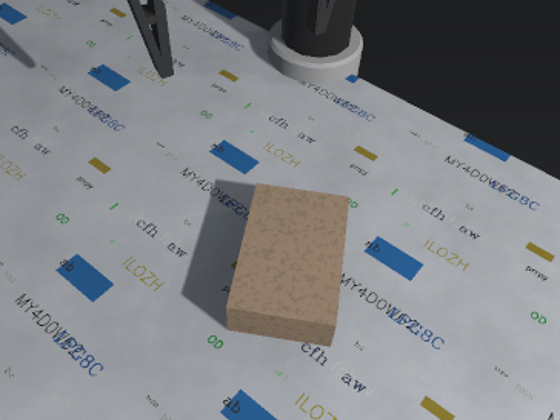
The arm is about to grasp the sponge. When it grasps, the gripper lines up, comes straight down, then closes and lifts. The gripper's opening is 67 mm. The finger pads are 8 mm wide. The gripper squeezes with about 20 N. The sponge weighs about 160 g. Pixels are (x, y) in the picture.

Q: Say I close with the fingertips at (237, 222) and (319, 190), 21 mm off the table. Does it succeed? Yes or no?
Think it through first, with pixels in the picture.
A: Way in: clear.
The fingers overlap it by 8 mm from their tips.
They meet a corner or a slope.
That's too steep for friction to hold.
Answer: No
